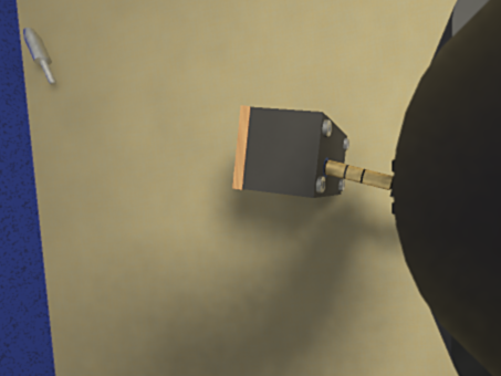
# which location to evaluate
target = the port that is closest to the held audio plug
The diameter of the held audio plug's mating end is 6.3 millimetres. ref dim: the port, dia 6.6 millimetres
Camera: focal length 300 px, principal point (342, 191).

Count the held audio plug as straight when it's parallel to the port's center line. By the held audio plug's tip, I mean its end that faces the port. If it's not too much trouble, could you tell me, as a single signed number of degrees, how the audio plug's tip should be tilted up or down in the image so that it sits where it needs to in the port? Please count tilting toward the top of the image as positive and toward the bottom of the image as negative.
-8°
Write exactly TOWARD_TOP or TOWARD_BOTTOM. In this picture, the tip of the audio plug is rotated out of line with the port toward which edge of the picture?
TOWARD_TOP
